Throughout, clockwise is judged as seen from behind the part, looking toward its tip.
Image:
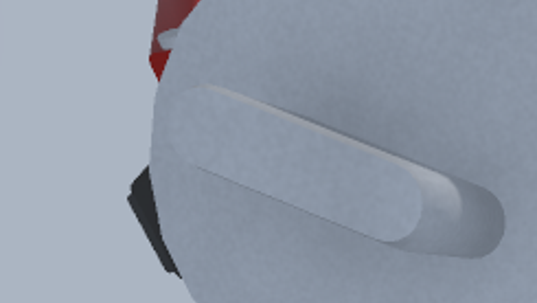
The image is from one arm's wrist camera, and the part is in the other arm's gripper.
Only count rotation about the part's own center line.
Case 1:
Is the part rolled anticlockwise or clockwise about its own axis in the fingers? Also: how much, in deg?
27° anticlockwise

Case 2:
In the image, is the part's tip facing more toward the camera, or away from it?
toward
